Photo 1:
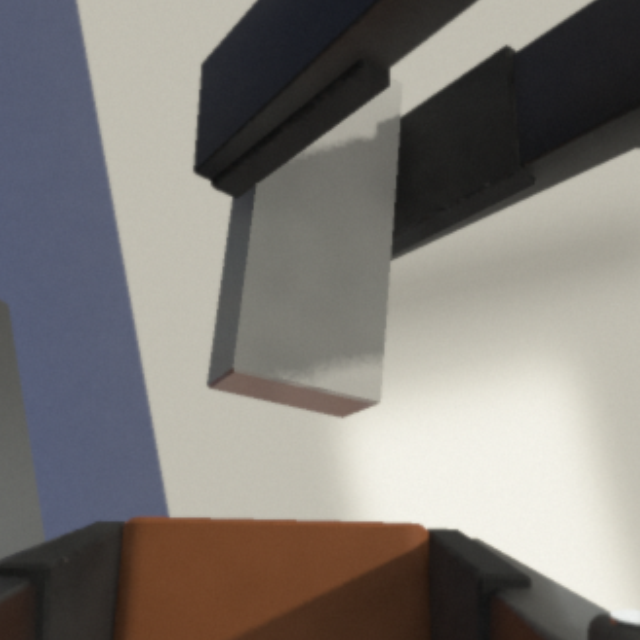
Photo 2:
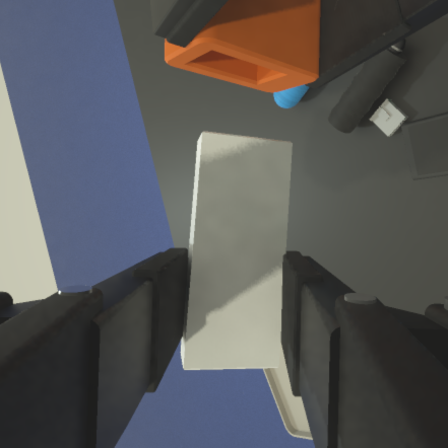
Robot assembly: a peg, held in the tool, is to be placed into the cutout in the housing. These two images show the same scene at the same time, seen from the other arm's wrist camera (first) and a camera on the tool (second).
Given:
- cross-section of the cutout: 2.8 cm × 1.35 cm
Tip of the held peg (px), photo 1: [293, 396]
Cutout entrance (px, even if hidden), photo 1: [297, 529]
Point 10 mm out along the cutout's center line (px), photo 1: [298, 472]
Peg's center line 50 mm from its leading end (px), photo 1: [318, 151]
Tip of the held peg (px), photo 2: [243, 140]
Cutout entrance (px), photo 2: [237, 69]
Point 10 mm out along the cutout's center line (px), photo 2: [236, 100]
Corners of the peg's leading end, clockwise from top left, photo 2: [204, 130], [290, 141], [278, 148], [199, 139]
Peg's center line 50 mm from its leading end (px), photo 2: [232, 301]
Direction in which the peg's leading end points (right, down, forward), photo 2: [0.07, -0.99, 0.08]
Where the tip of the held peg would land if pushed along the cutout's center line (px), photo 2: [245, 68]
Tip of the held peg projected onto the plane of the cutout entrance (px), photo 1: [289, 527]
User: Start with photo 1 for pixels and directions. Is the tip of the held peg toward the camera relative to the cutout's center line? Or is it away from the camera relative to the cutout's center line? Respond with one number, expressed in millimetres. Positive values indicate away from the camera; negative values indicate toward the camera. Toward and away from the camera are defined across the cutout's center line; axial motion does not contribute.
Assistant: -2.8
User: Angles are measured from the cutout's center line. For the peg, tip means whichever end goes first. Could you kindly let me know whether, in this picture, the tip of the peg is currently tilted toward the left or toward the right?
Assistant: The tip is tilted toward the left.
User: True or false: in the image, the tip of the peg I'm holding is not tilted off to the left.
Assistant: False
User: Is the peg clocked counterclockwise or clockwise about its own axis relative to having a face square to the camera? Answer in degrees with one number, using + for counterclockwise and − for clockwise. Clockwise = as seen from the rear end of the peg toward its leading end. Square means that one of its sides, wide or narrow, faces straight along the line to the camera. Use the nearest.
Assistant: 23.7
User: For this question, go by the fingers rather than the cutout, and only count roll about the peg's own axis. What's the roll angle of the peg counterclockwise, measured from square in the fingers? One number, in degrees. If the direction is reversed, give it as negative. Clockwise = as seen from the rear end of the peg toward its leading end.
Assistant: -13.5
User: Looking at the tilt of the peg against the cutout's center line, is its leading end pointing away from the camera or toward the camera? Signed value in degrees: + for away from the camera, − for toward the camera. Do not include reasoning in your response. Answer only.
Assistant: 1.3
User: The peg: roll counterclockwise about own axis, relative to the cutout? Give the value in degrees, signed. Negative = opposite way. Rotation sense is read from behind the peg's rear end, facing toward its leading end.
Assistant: 26.0
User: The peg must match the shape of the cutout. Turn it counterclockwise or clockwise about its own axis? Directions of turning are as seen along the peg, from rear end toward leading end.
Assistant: Clockwise
